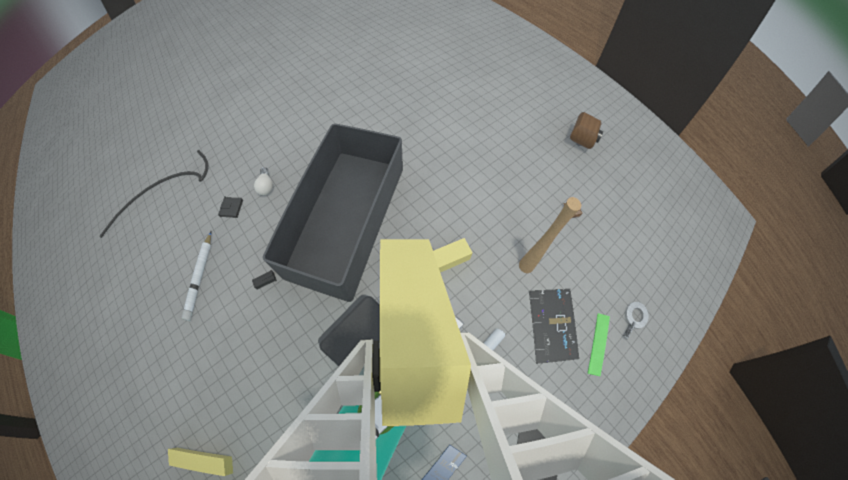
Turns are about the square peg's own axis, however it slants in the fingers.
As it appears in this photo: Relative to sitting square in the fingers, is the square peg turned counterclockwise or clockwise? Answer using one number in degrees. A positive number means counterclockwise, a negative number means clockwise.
-4
